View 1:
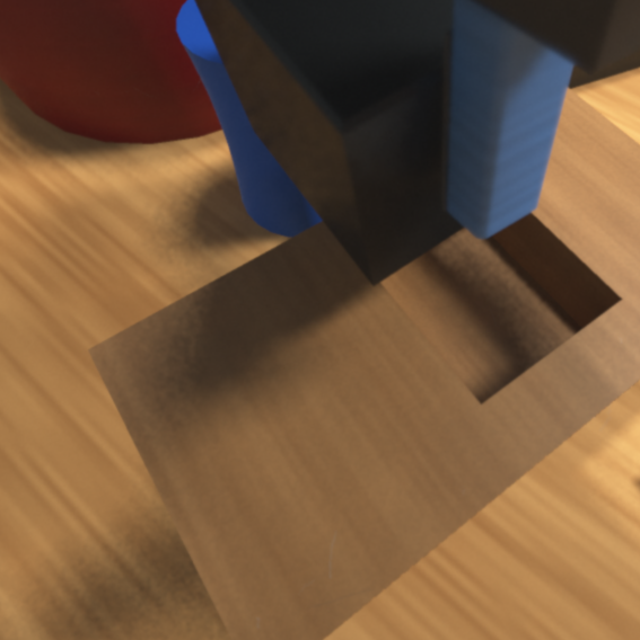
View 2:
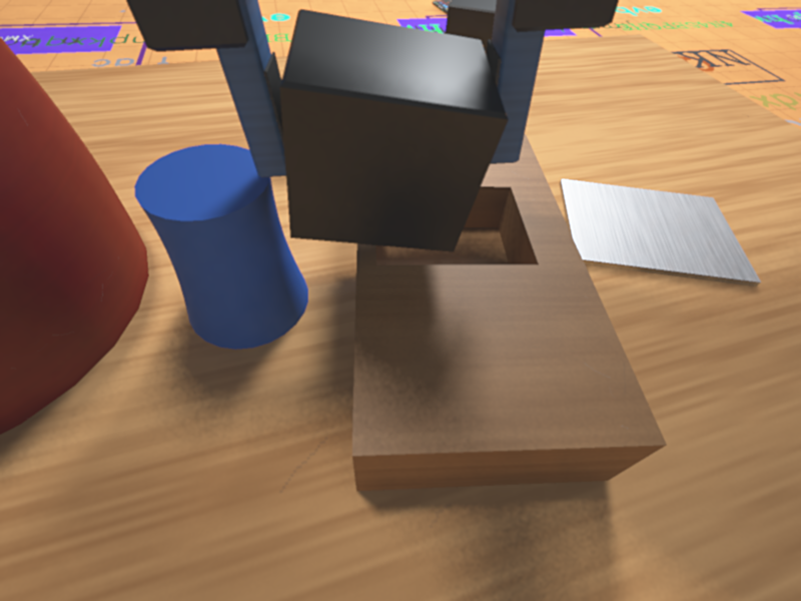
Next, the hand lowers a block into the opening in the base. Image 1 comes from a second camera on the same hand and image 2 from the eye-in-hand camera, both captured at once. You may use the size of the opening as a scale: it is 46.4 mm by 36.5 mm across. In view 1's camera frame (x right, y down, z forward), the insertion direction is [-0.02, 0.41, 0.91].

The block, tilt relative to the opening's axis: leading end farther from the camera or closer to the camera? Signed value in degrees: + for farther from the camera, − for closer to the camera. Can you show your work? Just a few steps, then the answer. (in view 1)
If it were straight, the block would be seen about 46° from end-on
It's seen about 38° from end-on
Its upper end leans 46 - 38 = 8° closer to the camera, so its leading end points farther from the camera
So: 8
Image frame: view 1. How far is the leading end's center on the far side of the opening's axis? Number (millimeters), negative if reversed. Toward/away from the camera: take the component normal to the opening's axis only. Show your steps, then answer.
View 1: leading end at (379, 167), opening at (477, 266)
View 2: leading end at (373, 205), opening at (450, 221)
Let g be the gap along the axis, d the offset away from view 1's camera, and s the offset to the right in view 1
s ≈ -19.9 mm
In view 1 it looks 15.6 mm out along the axis: 0.57 g + 0.81 d + 0.15 s = 15.6
In view 2 it looks -21.3 mm across the axis (right is positive): -0.92 d + 0.39 s = -21.3
Solving: g = 11.7 mm, d = 14.7 mm
So: 14.7
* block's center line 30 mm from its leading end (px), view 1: (362, 18)
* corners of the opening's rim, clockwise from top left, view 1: (341, 235), (475, 159), (622, 299), (481, 404)
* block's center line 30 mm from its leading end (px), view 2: (390, 98)
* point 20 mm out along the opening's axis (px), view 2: (461, 164)
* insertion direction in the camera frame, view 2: [-0.05, 0.62, 0.78]
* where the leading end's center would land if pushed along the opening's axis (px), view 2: (373, 236)
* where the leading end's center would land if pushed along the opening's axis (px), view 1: (384, 207)
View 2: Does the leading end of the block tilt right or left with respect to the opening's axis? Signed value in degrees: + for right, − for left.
-7
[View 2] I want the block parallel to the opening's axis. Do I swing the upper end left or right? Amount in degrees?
left, 7°
